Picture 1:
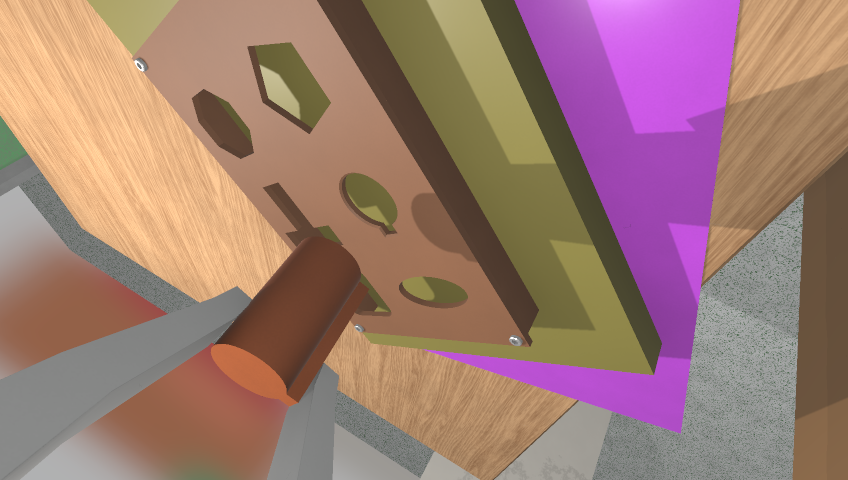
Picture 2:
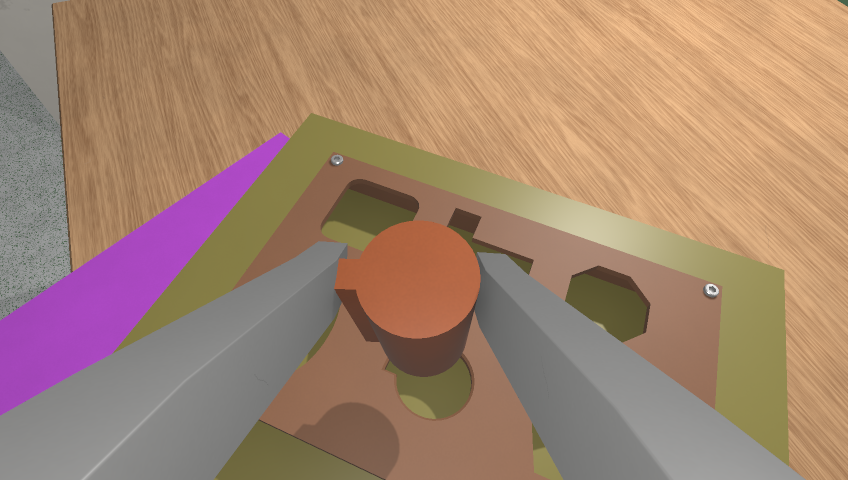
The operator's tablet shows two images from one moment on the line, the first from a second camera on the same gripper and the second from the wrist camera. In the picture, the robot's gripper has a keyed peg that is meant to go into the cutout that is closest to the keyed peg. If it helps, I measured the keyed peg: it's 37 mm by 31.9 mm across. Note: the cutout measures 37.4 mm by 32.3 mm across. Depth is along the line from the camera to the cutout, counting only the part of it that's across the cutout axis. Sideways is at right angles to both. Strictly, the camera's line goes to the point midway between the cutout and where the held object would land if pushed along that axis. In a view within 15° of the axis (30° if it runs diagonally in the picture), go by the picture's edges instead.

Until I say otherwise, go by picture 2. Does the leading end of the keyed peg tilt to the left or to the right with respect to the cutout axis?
right
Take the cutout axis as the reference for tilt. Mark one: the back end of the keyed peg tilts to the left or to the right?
left
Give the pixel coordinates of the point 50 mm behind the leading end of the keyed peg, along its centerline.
(419,288)
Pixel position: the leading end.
(423,332)
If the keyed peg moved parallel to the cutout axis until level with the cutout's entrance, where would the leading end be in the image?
(420,364)
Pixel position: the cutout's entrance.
(434,378)
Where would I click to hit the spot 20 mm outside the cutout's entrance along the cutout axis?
(437,362)
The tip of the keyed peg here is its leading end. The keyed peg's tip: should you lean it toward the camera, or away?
toward
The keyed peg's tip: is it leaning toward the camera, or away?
away
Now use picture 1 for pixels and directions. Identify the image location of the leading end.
(329,263)
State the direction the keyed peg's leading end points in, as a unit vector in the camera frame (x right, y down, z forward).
[0.36, -0.63, 0.69]
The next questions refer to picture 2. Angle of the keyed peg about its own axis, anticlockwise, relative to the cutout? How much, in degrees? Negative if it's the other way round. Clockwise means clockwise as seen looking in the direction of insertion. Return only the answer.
20.0
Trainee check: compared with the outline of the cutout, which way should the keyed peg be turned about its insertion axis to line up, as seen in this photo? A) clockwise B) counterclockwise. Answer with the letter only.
A
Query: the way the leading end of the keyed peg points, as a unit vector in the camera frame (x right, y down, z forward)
[0.03, 0.42, 0.91]
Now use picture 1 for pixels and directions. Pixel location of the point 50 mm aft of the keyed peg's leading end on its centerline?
(264,351)
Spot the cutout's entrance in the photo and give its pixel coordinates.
(368,202)
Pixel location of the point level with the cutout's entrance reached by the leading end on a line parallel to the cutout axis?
(372,215)
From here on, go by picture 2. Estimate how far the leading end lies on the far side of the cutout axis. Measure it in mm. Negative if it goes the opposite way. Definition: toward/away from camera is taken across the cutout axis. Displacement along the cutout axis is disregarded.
5.0
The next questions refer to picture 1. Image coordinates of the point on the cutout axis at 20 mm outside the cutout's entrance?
(343,228)
